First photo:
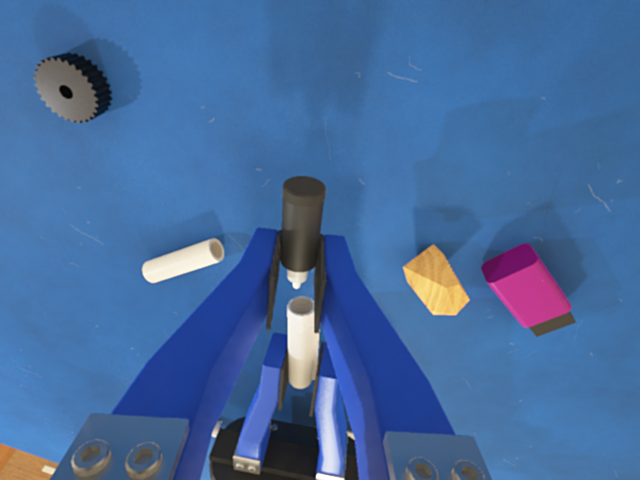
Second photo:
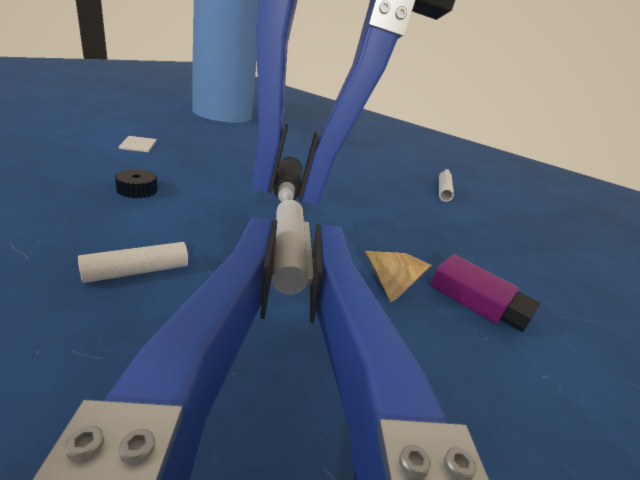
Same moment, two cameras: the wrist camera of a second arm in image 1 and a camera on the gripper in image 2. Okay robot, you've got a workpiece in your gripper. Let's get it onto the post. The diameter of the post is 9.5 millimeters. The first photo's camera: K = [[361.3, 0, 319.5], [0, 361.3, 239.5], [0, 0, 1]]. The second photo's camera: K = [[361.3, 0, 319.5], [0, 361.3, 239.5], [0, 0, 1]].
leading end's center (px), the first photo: (301, 305)
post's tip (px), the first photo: (296, 286)
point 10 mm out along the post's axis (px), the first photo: (295, 301)
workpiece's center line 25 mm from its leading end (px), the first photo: (301, 340)
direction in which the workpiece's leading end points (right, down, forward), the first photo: [0.04, -0.81, -0.59]
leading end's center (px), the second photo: (289, 211)
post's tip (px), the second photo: (285, 200)
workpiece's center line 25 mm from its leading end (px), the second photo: (289, 236)
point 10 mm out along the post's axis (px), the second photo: (283, 208)
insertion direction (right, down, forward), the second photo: [-0.02, -0.51, 0.86]
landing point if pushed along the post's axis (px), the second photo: (291, 201)
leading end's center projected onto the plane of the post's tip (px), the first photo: (303, 286)
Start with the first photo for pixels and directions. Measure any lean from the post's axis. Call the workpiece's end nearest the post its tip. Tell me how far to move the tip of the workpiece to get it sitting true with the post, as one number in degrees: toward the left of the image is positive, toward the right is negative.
-3°
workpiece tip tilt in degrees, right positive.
-3
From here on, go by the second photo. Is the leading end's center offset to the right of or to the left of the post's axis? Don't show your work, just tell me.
right
